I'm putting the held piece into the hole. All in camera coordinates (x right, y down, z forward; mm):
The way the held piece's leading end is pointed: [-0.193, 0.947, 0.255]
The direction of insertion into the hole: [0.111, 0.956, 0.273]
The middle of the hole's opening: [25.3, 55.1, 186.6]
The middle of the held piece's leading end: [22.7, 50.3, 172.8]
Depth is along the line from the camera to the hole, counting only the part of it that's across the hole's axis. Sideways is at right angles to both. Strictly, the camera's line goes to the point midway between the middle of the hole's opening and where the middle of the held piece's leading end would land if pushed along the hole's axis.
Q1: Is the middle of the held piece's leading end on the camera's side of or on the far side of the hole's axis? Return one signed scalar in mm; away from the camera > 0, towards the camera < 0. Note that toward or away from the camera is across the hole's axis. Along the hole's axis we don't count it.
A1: -12.1

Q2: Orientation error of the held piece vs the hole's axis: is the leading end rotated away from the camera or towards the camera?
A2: Towards

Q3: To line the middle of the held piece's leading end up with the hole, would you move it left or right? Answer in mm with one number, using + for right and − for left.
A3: 0.6

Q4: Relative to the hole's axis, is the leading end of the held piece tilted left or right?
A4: Left
